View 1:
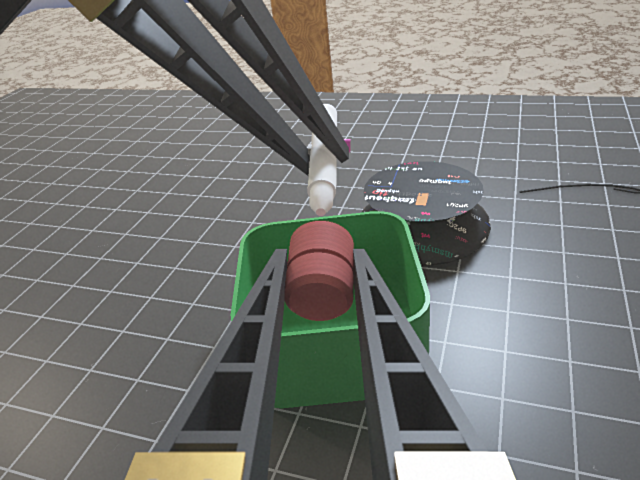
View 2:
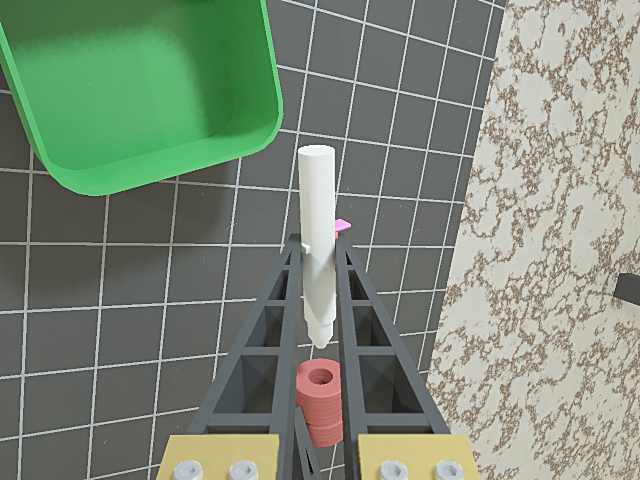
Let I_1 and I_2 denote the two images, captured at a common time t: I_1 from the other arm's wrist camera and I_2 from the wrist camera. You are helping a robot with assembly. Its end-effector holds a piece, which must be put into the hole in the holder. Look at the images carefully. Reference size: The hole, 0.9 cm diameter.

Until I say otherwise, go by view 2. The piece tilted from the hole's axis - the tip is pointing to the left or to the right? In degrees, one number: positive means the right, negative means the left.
1
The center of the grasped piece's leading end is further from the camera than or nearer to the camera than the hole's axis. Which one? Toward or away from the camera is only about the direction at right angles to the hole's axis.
Nearer
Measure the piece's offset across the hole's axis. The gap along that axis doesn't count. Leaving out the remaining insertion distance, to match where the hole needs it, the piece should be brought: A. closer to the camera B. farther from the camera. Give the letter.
B
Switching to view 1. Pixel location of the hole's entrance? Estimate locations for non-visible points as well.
(321,244)
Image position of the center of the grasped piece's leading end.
(320,212)
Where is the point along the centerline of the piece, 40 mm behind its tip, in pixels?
(323,150)
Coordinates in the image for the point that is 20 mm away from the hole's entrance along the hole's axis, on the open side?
(324,206)
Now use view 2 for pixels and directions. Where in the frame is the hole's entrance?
(320,376)
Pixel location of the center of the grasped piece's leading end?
(320,345)
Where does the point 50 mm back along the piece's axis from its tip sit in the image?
(317,212)
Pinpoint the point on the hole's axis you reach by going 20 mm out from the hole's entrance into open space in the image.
(320,330)
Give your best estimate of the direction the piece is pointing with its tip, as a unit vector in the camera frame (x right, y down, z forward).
[0.02, 0.90, 0.44]
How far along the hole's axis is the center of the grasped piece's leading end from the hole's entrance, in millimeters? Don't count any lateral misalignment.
15.0 mm
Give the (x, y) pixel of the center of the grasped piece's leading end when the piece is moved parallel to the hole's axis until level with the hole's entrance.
(320,379)
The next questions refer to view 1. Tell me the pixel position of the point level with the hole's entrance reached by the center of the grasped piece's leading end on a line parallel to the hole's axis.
(318,240)
